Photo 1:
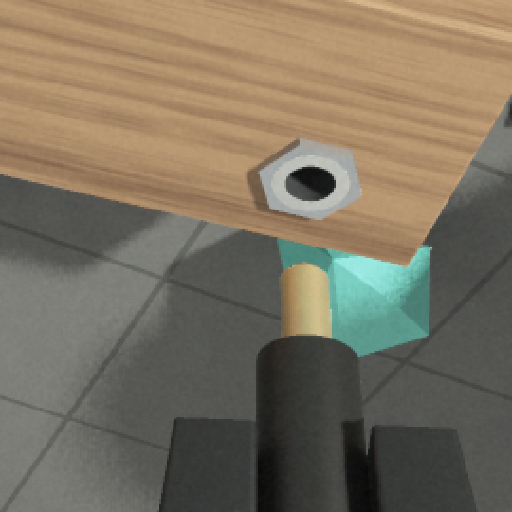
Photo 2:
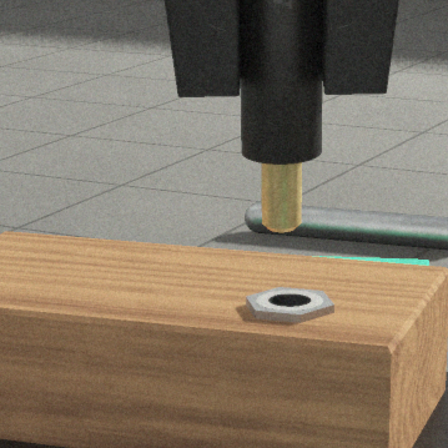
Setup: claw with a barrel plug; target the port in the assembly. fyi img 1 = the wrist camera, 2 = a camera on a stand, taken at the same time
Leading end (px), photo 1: (303, 272)
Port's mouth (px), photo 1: (310, 183)
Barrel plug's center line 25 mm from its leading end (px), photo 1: (312, 496)
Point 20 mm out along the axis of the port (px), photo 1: (319, 321)
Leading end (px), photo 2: (281, 227)
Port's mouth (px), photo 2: (289, 300)
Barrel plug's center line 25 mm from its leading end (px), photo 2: (281, 49)
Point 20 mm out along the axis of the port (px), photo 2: (290, 162)
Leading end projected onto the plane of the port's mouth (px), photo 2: (281, 306)
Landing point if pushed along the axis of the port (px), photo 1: (300, 198)

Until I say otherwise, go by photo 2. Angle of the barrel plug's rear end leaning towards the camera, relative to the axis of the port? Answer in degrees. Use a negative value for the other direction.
+6.1

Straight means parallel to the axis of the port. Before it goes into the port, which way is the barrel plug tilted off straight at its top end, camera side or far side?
Camera side

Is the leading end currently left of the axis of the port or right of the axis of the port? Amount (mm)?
Left, 1.2 mm

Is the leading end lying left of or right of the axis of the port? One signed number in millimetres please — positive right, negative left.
-1.2

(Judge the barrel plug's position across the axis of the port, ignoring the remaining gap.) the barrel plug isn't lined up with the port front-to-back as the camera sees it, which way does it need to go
back, away from the camera

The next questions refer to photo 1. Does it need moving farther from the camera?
No.

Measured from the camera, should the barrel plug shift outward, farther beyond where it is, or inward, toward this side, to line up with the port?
Inward
